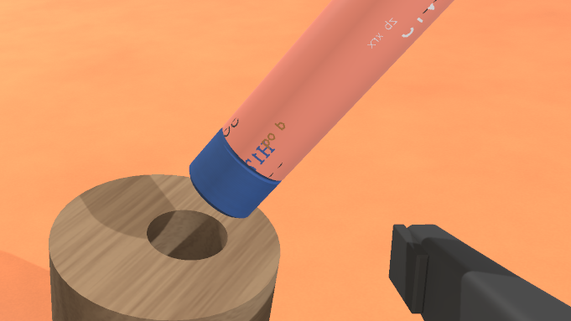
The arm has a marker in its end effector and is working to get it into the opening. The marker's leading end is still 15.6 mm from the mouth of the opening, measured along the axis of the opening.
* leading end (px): (217, 192)
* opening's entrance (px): (187, 233)
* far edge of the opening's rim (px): (190, 210)
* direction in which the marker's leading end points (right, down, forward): [-0.59, 0.70, 0.40]
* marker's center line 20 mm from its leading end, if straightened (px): (226, 103)
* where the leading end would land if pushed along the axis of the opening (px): (210, 253)
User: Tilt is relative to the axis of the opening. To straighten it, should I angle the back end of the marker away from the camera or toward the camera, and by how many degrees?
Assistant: Toward the camera, 4 degrees
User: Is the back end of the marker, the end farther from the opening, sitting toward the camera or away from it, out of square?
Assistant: Away from it
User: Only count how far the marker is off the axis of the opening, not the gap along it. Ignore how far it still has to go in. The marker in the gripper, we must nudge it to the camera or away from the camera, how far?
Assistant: Away from the camera, 5.8 mm.
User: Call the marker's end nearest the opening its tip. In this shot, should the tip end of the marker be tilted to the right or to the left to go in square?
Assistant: It should be tilted to the right.
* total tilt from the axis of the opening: 33 degrees
